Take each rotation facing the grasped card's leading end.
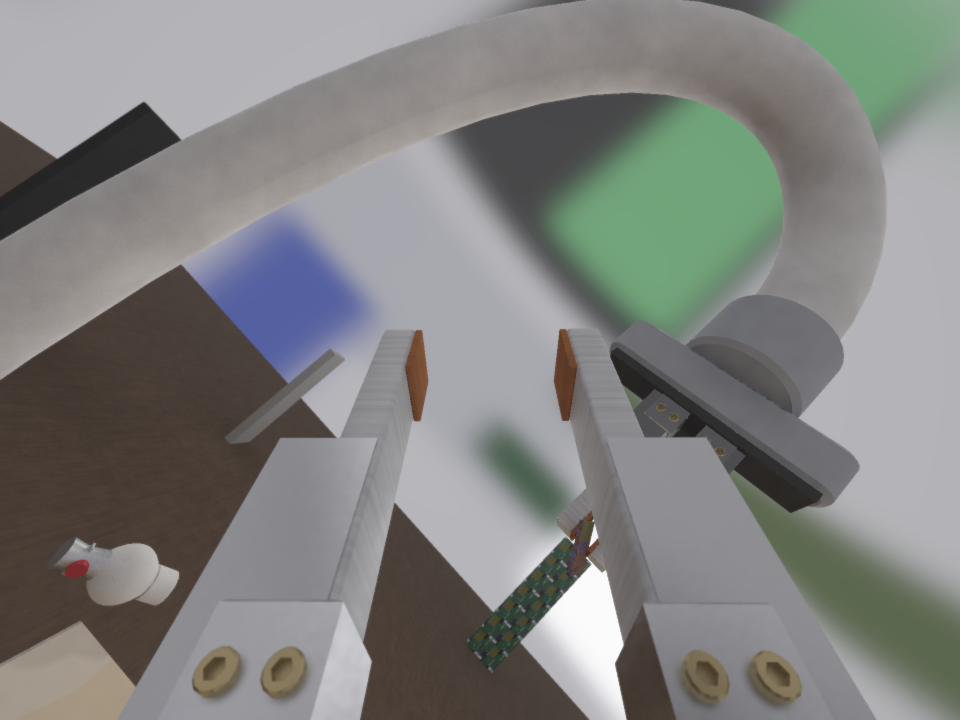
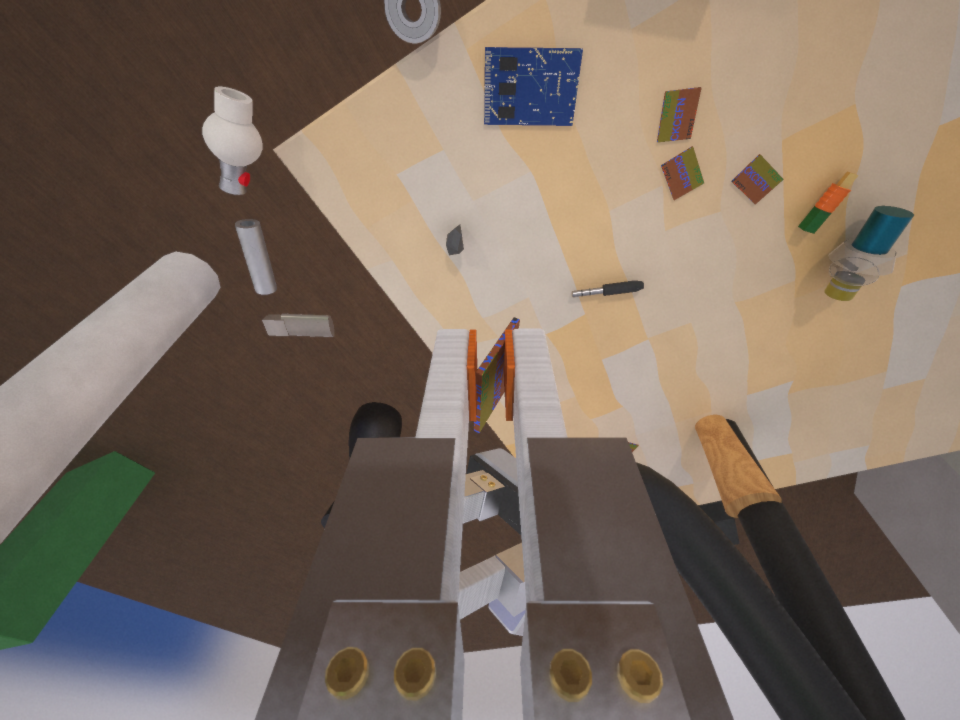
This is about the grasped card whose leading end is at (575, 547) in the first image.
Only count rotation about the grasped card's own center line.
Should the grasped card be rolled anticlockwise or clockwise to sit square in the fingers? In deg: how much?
Clockwise, 28°
